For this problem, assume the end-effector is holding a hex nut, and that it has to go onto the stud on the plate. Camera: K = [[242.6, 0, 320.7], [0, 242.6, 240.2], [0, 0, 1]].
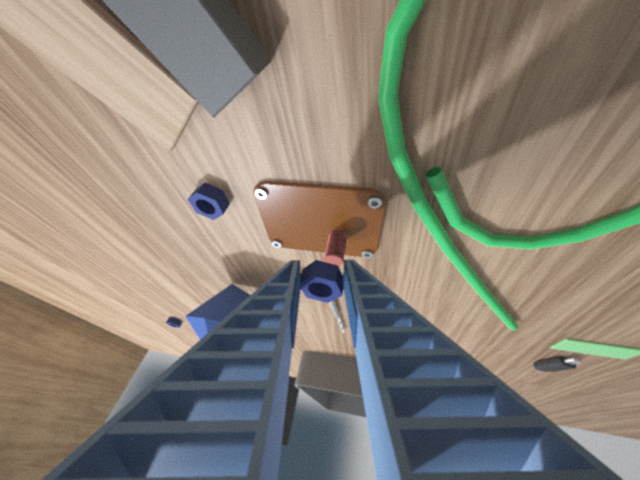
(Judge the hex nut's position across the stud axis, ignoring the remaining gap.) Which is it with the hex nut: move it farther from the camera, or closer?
Move it farther from the camera, 9.2 mm.

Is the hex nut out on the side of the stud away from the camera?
No

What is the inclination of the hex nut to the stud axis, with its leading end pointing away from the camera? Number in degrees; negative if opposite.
6

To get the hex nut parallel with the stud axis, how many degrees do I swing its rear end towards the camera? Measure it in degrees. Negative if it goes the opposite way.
-6
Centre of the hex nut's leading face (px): (323, 273)
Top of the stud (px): (333, 261)
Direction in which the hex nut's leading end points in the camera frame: [0.19, -0.69, 0.70]
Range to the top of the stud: 11.9 cm
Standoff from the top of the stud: 13.4 mm
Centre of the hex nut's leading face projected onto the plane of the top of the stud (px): (329, 249)
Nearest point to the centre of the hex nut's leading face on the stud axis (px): (328, 285)
